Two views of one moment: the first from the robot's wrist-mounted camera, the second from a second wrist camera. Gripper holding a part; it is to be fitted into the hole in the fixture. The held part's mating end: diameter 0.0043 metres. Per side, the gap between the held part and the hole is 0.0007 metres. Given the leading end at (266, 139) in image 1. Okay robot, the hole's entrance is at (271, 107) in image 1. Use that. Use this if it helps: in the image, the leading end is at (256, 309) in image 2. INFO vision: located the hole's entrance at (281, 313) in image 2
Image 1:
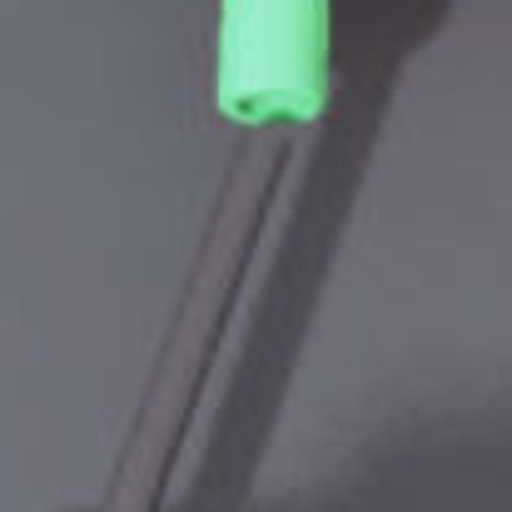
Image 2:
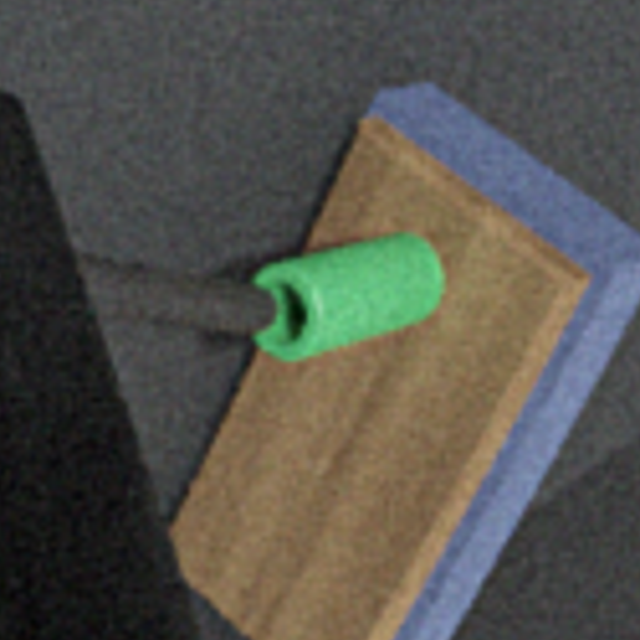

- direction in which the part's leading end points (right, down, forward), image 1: [0.36, -0.92, 0.16]
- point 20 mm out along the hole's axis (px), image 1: (260, 342)
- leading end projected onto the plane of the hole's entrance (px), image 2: (273, 305)
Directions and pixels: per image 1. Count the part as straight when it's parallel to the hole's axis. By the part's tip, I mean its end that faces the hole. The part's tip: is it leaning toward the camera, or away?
away
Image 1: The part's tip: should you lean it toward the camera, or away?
toward
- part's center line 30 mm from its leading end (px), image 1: (143, 470)
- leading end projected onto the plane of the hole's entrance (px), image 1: (268, 112)
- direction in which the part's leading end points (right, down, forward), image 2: [0.62, 0.19, 0.76]
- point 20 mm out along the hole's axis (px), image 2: (131, 354)
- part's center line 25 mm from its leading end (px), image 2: (103, 285)
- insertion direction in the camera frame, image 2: [0.74, -0.06, 0.66]
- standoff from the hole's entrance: 2.4 mm
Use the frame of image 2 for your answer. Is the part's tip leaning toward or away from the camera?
It's leaning away from the camera.
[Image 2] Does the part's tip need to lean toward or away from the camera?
It needs to lean toward the camera.
